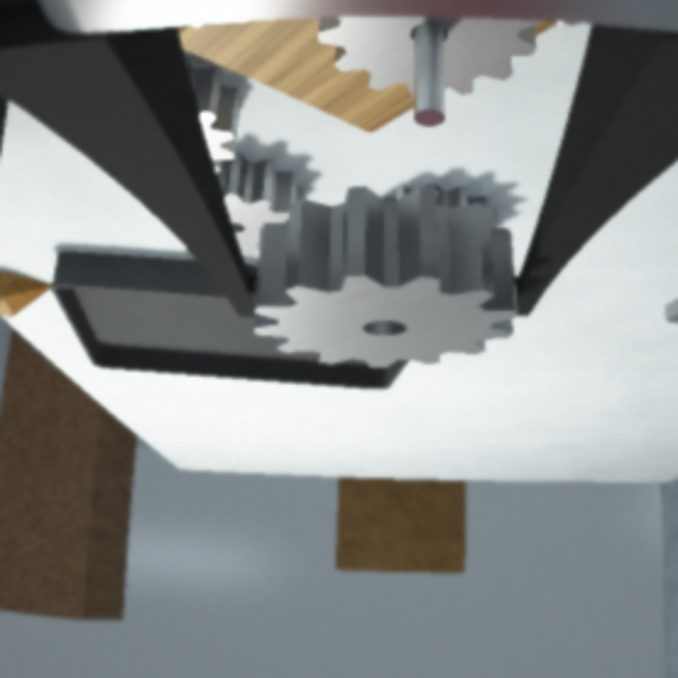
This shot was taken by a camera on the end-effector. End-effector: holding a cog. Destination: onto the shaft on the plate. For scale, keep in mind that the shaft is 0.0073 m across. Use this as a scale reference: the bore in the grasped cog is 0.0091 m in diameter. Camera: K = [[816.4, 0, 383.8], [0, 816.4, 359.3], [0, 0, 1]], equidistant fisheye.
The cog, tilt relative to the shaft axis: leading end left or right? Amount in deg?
2° left
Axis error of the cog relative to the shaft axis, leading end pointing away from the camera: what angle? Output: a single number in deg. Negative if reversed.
0
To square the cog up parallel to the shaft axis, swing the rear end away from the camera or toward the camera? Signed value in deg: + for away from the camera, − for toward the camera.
0
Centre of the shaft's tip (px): [429, 118]
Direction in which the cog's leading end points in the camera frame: [0.00, -0.95, 0.30]
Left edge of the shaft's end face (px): [413, 117]
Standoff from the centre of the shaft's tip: 32.2 mm
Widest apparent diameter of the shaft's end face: 32 px
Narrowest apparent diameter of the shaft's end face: 18 px
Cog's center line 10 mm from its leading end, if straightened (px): [383, 292]
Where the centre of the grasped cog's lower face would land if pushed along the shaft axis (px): [388, 121]
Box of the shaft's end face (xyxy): [413, 109, 445, 126]
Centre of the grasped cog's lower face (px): [385, 248]
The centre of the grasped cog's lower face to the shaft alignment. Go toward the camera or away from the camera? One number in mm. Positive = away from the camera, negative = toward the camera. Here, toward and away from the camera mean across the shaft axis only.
-1.5
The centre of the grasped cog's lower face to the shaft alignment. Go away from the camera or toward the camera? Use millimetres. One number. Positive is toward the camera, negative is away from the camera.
1.5
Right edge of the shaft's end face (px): [445, 118]
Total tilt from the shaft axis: 2°
